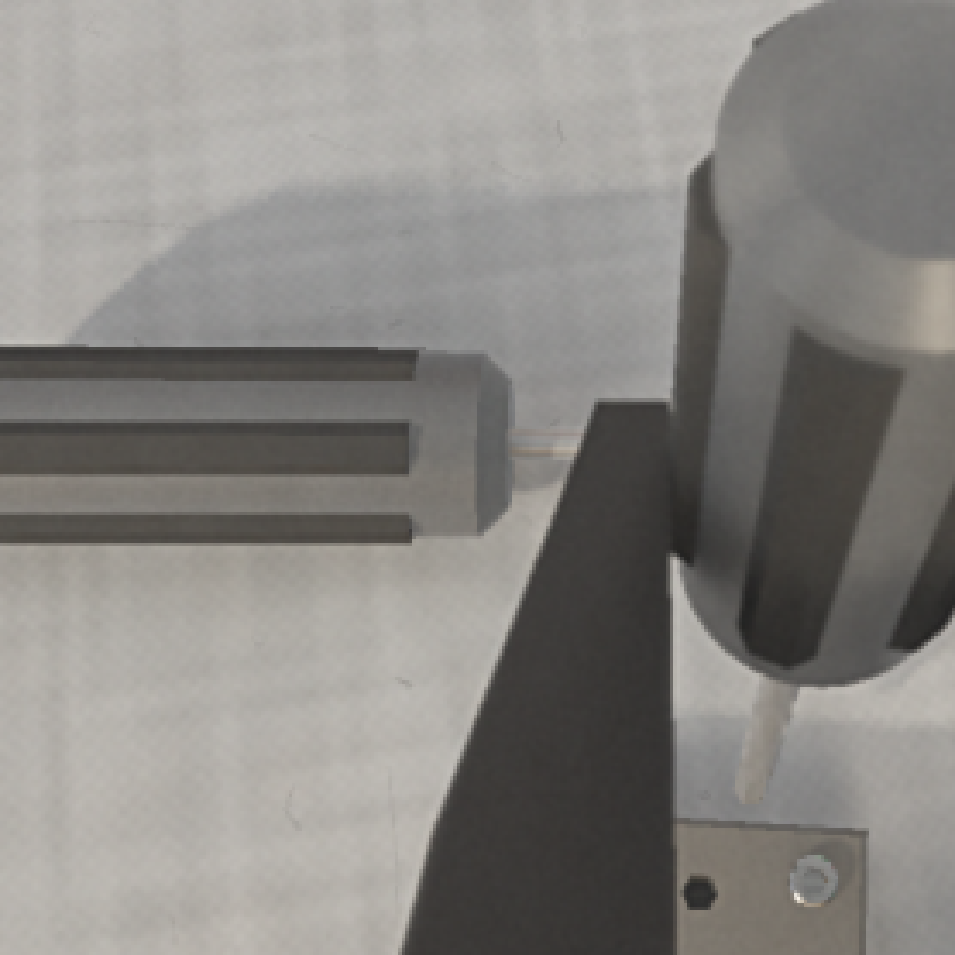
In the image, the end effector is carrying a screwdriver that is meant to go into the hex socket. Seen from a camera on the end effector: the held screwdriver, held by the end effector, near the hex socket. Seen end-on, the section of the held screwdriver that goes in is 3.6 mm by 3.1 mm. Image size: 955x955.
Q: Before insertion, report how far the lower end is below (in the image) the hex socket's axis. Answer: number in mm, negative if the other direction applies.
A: -10

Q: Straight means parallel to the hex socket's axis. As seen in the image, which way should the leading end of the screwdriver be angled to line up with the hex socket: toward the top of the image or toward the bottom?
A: top

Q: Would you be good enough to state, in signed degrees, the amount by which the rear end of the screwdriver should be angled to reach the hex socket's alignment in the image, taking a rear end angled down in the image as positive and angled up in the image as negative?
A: +2°

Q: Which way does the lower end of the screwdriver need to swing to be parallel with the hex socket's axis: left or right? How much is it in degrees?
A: 0°
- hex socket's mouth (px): x=699, y=892
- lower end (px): x=751, y=788
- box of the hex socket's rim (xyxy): [681, 874, 717, 911]
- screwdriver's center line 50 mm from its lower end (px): x=789, y=647
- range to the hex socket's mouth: 22.0 cm
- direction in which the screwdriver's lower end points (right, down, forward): [-0.07, 0.54, 0.84]
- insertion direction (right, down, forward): [-0.06, 0.50, 0.86]
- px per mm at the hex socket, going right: 10.1

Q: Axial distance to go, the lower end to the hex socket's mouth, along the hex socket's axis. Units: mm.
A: Hard to tell from nearly end-on: roughly 0 to 17 mm. A side view would settle it.
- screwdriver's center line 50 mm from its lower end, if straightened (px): x=784, y=671
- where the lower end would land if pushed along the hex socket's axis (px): x=750, y=789
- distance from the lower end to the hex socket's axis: 11 mm
